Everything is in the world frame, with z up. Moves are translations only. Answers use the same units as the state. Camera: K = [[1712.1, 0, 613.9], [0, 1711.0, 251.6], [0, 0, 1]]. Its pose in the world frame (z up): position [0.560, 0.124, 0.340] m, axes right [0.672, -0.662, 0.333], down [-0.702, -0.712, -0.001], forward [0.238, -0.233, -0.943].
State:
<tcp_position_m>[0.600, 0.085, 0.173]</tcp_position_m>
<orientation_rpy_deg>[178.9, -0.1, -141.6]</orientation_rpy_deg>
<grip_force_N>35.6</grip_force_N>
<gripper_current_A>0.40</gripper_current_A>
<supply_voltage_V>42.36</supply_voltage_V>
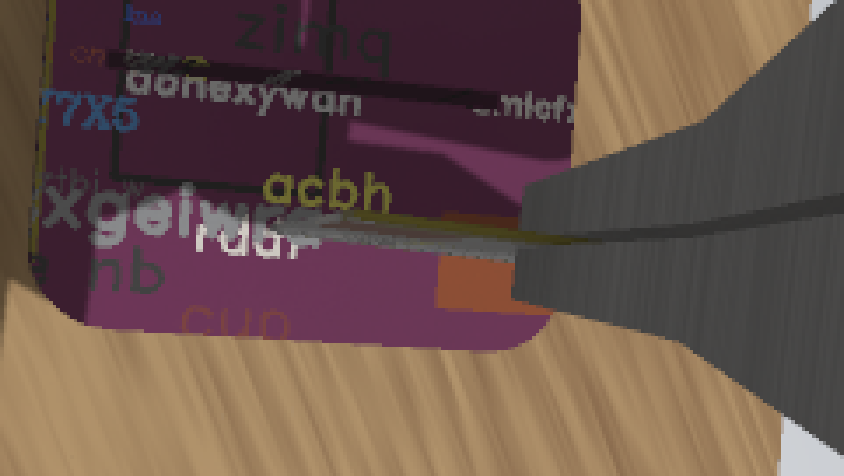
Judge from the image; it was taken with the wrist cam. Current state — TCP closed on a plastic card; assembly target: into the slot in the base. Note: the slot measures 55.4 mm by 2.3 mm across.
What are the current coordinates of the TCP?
[0.600, 0.085, 0.173]

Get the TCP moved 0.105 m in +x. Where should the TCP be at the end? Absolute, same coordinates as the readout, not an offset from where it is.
[0.705, 0.085, 0.173]
